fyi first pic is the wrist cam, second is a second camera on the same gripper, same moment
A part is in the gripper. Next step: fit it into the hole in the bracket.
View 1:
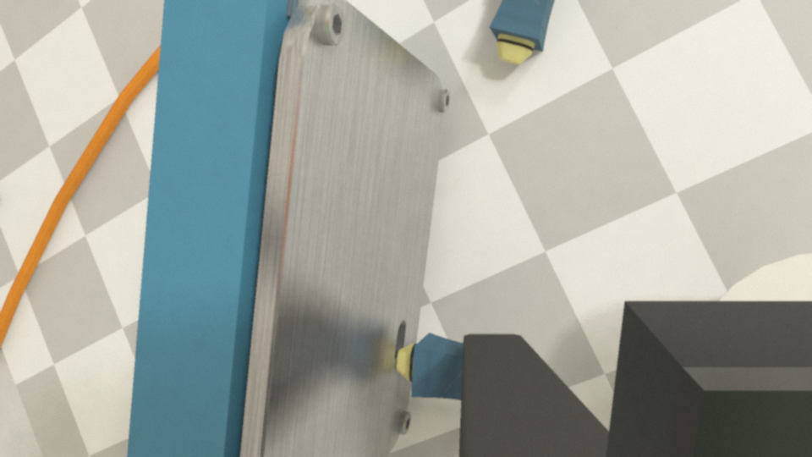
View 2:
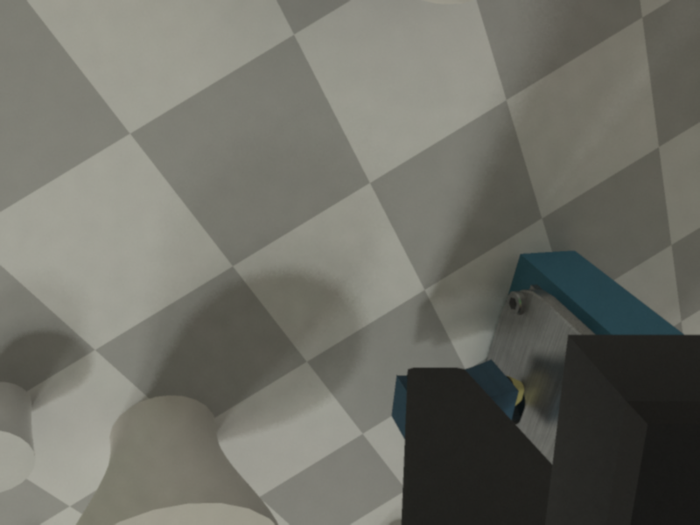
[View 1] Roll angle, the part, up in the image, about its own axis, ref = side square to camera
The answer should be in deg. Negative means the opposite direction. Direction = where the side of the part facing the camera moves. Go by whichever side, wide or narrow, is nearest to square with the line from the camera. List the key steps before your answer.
Across its tip, its midline runs from [398, 370] to [399, 349]
Square to the camera, that would run from [397, 371] to [401, 348]
So it's rolled about 20° down in the image
Answer: -20
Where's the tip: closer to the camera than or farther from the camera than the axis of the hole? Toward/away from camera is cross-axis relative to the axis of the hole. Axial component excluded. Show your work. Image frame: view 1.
View 1: tip at [399, 360], hole at [400, 341]
View 2: tip at [519, 391], hole at [515, 404]
Let g be the gap along the axis, d the offset away from view 1's camera, and s the offset downward in view 1
s ≈ 4.3 mm
In view 1 it looks 0.6 mm out along the axis: 0.96 g + 0.28 d = 0.6
In view 2 it looks -2.9 mm across the axis (down is positive): -0.91 d - 0.42 s = -2.9
Solving: g = 0.3 mm, d = 1.2 mm
Answer: Farther
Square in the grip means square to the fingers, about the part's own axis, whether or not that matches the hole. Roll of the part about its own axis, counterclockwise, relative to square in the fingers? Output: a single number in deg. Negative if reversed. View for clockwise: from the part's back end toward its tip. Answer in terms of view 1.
-11
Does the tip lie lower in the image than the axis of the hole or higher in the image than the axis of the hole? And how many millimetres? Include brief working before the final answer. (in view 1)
Tip at [399, 360], hole at [400, 341]
Gap along the axis ≈ 0.3 mm
Pushed straight in, it lands at [398, 359]
Its miss has a component of 18.5 px down in the image
Scale that way ≈ 4.29 px/mm
Offset = 18.5 / 4.29 = 4.3 mm
Answer: 4.3 mm lower
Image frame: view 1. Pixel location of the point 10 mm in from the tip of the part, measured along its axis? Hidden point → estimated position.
[439, 367]
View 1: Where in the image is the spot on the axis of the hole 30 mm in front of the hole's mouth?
[527, 367]
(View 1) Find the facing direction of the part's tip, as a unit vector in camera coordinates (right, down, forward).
[-0.95, -0.09, 0.31]
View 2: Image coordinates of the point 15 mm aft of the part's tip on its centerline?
[463, 401]
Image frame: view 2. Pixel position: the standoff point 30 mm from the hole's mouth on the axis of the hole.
[402, 422]
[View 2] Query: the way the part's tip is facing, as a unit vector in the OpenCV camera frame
[0.95, -0.09, 0.31]
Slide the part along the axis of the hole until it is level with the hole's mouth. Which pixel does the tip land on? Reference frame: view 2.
[520, 390]
